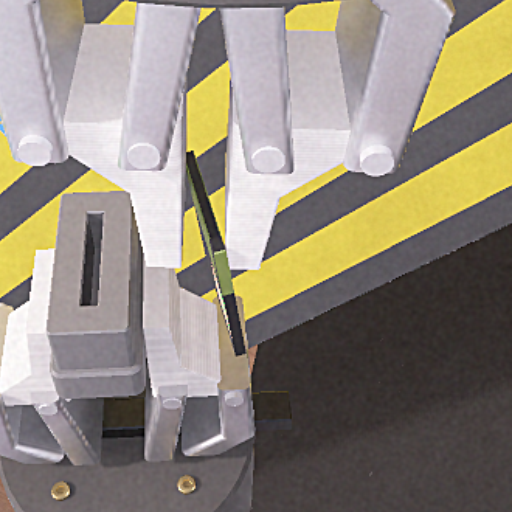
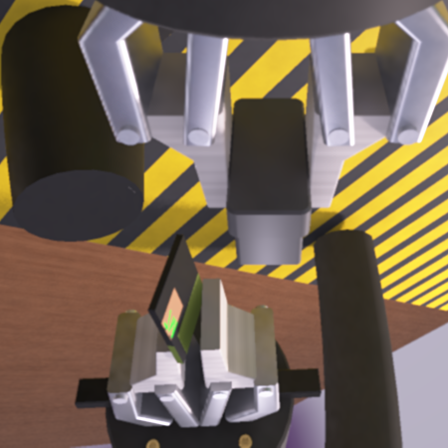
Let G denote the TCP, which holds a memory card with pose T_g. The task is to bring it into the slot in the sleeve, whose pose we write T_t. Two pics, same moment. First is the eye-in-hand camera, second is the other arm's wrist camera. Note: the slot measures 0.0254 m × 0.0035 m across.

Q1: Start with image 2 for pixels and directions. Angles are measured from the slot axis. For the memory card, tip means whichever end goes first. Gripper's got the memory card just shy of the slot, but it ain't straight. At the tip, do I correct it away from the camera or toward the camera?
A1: Toward
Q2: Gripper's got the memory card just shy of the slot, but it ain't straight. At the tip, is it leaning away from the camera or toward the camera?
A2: Away
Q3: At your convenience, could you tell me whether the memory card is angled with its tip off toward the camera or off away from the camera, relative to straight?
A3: Away
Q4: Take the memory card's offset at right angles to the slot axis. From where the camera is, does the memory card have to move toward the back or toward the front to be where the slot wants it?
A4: back
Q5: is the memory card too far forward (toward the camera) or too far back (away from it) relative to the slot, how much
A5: too far forward, 13.0 mm
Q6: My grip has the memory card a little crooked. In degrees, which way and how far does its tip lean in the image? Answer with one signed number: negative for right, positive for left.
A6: 7°
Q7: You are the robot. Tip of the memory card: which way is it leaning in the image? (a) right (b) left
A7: b
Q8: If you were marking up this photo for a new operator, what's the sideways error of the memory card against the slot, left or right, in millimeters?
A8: Left, 30.2 mm
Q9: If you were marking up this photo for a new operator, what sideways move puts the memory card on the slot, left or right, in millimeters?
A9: Right, 30.2 mm
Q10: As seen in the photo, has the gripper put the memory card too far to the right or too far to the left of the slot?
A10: It has put it too far to the left.
